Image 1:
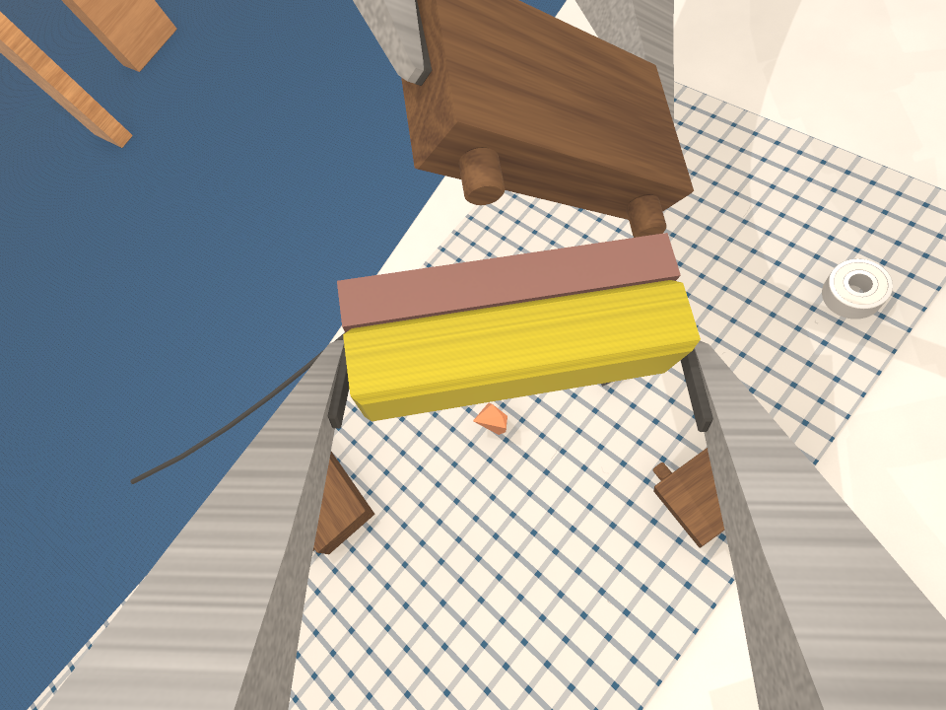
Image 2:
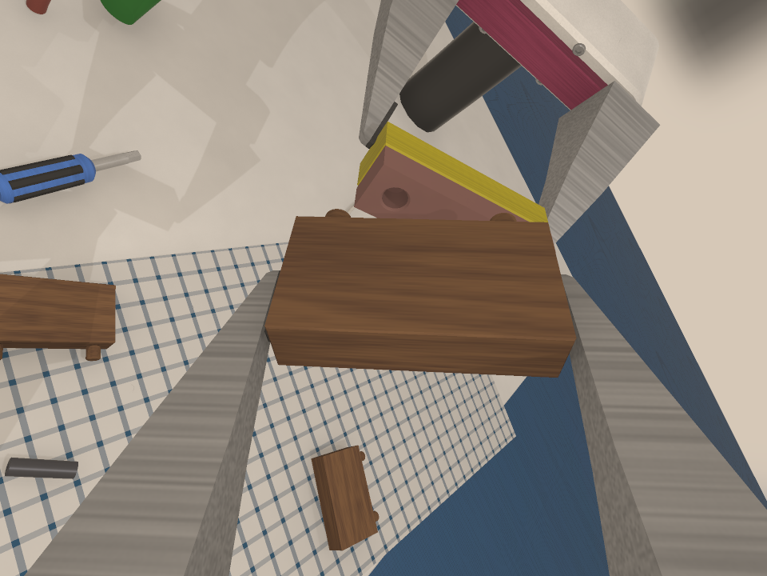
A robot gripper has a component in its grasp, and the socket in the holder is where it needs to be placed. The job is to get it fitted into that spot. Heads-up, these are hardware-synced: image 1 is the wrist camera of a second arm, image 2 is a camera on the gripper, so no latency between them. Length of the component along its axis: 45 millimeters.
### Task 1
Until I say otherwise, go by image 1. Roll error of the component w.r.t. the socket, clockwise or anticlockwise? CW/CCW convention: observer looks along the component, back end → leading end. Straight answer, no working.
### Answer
anticlockwise
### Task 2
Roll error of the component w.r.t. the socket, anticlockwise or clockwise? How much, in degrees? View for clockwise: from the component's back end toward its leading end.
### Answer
anticlockwise, 31°
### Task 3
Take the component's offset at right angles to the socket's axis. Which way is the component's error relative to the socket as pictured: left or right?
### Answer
Right
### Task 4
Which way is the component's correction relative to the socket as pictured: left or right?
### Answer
Left
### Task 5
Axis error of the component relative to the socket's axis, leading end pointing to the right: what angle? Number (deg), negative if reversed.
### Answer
-1
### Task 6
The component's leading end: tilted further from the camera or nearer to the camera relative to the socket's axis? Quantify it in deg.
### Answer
0°
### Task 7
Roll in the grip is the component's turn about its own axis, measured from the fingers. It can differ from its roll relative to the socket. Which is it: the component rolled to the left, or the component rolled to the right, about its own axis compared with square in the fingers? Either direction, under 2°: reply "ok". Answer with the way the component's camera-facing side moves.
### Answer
ok
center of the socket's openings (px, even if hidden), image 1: (502, 276)
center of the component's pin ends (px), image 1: (576, 216)
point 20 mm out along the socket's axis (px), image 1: (484, 193)
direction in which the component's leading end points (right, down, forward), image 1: [0.15, 0.94, -0.29]
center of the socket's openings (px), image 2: (458, 230)
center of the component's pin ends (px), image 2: (419, 219)
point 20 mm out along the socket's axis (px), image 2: (461, 278)
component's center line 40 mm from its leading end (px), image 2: (416, 333)
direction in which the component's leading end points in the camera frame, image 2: [0.07, -0.74, 0.67]
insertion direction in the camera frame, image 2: [0.06, -0.75, 0.65]
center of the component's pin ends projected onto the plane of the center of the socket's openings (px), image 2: (419, 199)
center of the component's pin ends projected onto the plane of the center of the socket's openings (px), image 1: (586, 255)
